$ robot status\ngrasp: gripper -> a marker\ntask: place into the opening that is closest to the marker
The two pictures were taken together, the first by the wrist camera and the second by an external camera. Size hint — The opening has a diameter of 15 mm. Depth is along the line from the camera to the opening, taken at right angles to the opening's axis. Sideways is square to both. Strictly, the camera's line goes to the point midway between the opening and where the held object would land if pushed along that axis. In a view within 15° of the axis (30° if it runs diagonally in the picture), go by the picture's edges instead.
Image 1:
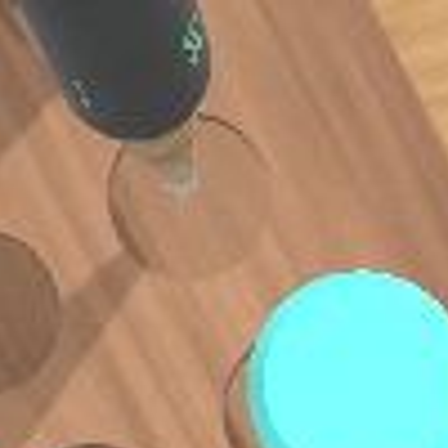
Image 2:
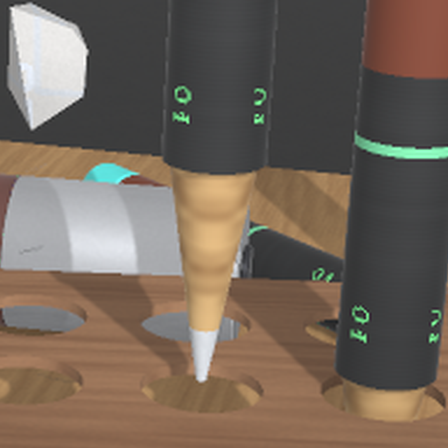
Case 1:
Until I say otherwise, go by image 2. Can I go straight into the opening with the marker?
Yes. It's lined up and straight, so slide it straight in.

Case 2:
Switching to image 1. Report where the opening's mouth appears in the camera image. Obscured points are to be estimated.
(188, 196)

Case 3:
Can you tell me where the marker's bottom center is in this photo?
(186, 193)

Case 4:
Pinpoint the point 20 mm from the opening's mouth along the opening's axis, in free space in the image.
(151, 105)

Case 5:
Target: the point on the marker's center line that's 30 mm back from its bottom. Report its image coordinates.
(128, 47)

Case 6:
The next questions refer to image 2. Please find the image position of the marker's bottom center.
(201, 379)

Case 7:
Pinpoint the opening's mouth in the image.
(201, 387)

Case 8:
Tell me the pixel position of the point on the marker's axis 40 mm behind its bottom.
(220, 57)

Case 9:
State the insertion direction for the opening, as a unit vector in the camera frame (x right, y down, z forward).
[-0.01, 0.94, 0.34]

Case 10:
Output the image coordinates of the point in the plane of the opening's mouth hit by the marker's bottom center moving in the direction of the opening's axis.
(200, 387)

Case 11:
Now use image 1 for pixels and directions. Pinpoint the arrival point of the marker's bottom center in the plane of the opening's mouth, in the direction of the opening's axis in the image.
(188, 197)

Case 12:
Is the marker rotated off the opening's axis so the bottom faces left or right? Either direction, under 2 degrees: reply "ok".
ok

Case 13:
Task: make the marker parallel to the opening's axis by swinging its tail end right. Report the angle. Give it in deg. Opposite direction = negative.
0
